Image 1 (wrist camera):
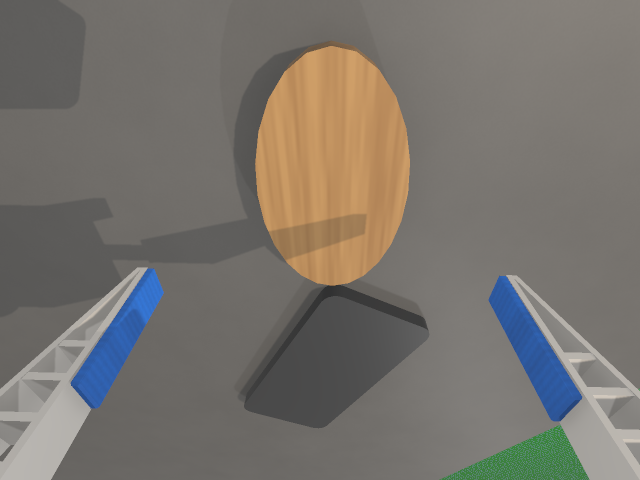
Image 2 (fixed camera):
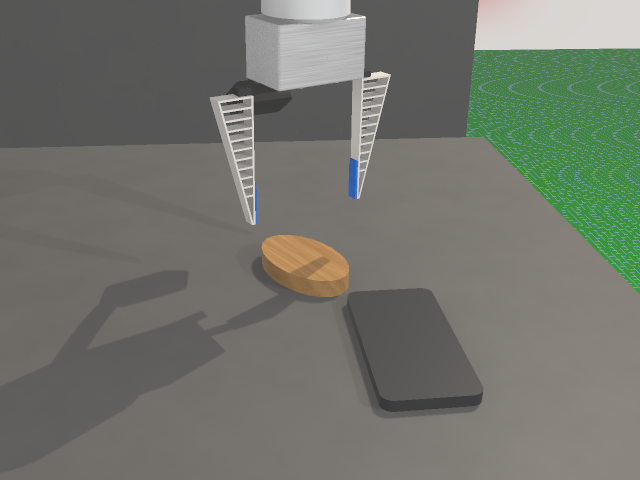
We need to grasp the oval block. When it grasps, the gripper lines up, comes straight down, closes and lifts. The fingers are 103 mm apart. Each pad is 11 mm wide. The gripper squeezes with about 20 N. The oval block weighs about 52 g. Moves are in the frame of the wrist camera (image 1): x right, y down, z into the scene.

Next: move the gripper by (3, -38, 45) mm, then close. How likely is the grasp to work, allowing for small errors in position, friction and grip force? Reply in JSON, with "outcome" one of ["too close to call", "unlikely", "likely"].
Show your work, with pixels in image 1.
Open fingertips: (215, 184) and (445, 188)
Their height above the table: 7 mm
Way in: clear.
The fingers overlap it by 9 mm from their tips.
Width at the pads: 63 mm
Once gripped, the pads press on it head-on.
Weight: about 52 g
Center of mass: (332, 185), 2 mm horizontally from the middle of where it's gripped
The pads can hold that.
Answer: {"outcome": "likely"}
